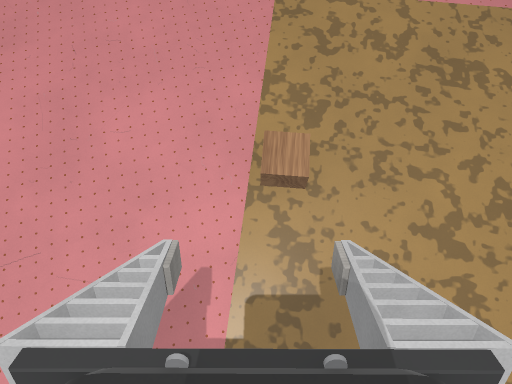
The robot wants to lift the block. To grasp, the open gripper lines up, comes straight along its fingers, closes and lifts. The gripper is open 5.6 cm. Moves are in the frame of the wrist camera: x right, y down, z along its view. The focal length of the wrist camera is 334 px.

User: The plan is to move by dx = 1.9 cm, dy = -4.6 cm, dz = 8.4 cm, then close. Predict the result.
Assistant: It's held firmly, and lifts cleanly.

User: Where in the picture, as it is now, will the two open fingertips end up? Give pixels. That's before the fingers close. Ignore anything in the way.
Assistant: (241, 154) and (331, 154)

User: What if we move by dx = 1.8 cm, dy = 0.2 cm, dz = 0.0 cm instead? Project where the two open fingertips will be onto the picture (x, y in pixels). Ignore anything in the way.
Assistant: (230, 257) and (382, 258)

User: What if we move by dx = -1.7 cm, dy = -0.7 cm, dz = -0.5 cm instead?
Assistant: (130, 237) and (288, 237)
